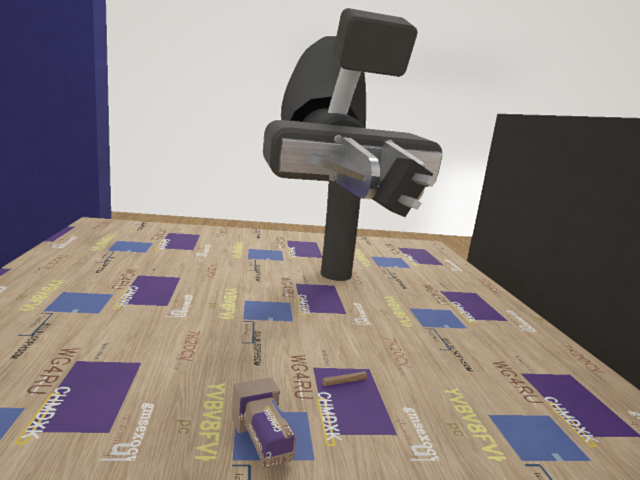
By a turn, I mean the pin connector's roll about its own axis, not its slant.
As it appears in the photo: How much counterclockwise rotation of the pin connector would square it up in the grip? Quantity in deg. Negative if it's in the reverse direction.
28
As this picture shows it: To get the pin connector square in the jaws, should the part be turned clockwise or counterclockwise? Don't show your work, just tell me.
Counterclockwise
